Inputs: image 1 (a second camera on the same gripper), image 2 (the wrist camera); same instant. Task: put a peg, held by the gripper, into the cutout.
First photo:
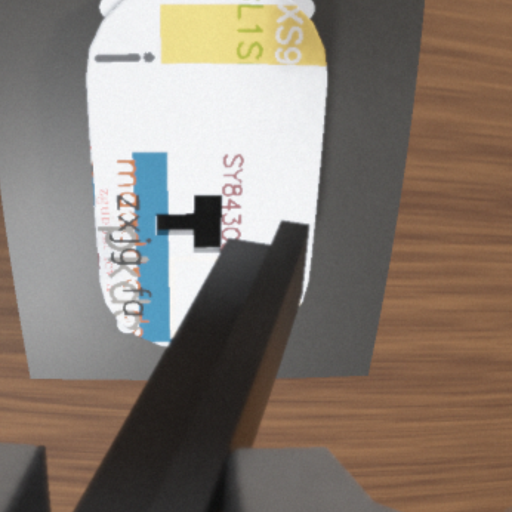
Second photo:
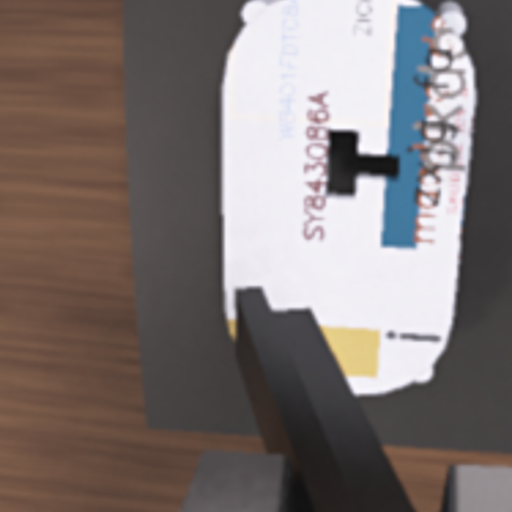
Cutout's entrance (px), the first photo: (189, 224)
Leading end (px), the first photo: (267, 253)
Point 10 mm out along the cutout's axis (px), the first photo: (189, 247)
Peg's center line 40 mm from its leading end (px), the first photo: (184, 438)
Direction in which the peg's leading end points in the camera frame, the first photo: [0.31, -0.49, 0.81]
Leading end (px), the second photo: (272, 320)
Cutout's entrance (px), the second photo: (362, 166)
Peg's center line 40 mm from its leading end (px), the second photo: (331, 460)
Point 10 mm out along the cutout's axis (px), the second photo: (359, 182)
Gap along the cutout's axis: 38.2 mm
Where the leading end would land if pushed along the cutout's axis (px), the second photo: (301, 232)
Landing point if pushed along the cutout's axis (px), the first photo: (245, 161)
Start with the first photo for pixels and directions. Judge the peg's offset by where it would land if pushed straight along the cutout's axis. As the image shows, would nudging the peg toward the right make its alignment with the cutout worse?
Yes
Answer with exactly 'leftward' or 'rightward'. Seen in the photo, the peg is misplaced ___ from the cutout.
rightward
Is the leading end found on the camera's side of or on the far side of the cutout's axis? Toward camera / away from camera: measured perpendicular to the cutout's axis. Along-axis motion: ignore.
Camera's side
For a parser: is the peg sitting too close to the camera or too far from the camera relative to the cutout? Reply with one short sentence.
It is too close to the camera.
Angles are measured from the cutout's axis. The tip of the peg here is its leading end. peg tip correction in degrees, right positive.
-19
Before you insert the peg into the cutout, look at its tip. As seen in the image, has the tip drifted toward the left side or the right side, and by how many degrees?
The right side, 19 degrees
